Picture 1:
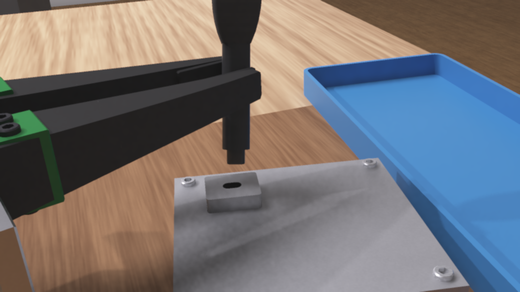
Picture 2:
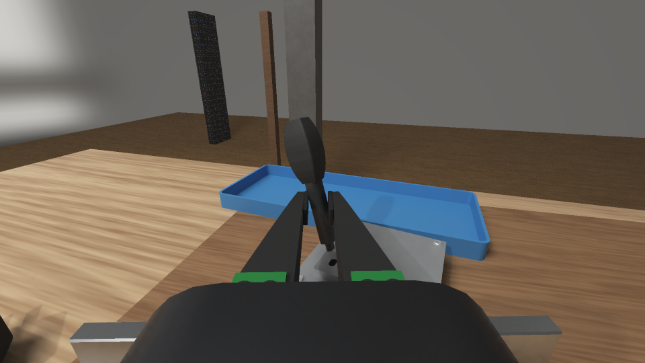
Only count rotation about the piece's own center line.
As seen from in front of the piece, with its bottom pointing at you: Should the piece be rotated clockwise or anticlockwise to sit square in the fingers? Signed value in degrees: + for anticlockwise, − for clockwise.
-29.4
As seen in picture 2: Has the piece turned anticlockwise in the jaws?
No
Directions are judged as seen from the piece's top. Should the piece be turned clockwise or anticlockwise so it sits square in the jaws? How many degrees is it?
29.4° anticlockwise
